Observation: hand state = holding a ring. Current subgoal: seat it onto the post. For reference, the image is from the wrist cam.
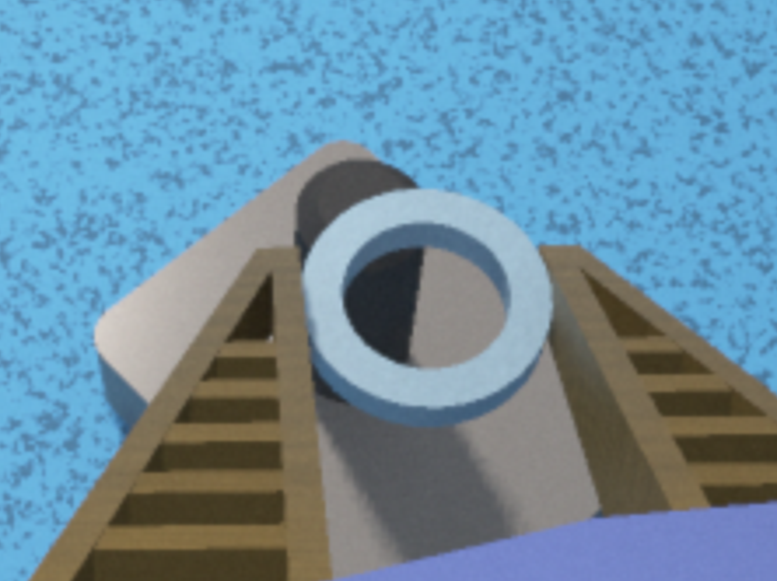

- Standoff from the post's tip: 1 mm
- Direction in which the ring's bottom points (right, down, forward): [0.01, 0.52, 0.85]
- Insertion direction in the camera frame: [0.00, 0.52, 0.85]
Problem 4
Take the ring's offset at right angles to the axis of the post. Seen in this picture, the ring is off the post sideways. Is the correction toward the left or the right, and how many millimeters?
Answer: Toward the left, 6 mm
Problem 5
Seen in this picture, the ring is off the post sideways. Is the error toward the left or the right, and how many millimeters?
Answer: Toward the right, 6 mm
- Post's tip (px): [363, 202]
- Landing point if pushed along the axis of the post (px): [421, 324]
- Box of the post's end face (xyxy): [317, 164, 408, 240]
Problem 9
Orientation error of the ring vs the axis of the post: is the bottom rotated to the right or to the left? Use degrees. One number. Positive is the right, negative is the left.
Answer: 0.5
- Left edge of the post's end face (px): [317, 196]
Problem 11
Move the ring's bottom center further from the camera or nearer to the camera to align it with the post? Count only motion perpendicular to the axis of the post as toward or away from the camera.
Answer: Further
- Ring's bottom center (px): [422, 317]
